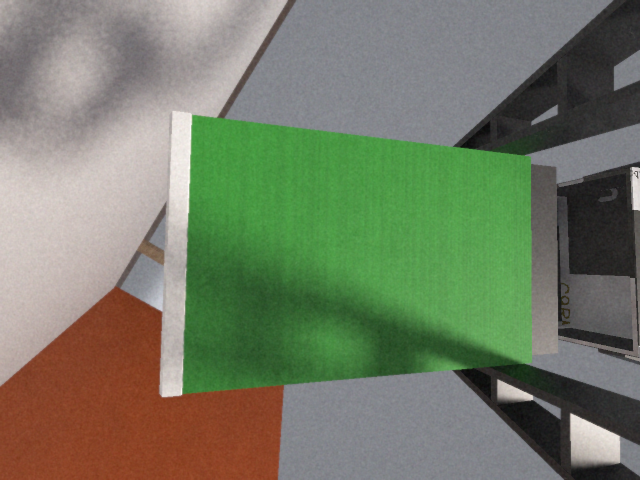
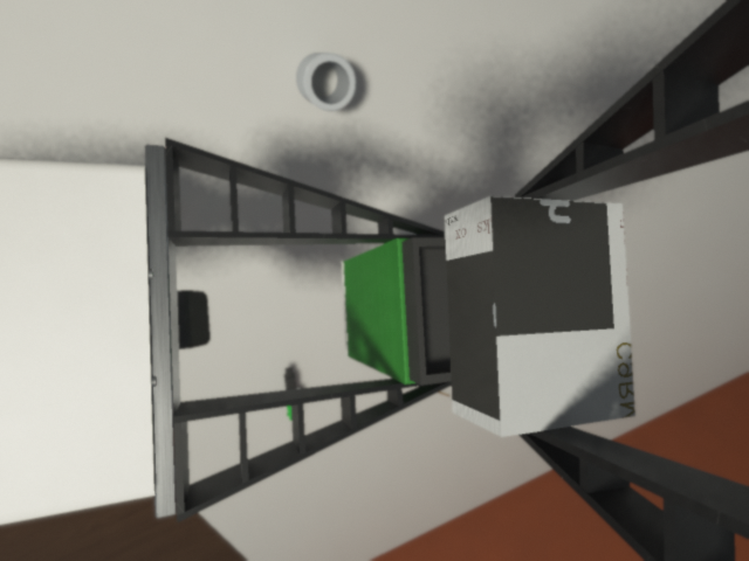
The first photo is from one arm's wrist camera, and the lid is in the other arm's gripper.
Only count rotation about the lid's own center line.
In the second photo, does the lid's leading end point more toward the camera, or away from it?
Away
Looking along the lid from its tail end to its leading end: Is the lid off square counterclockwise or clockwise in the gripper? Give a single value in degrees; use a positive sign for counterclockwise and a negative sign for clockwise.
3.1
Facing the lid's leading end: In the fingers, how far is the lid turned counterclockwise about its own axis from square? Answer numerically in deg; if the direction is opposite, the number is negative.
-3.1
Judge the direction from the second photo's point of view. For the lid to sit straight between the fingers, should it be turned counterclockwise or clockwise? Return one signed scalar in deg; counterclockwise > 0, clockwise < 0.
-3.1
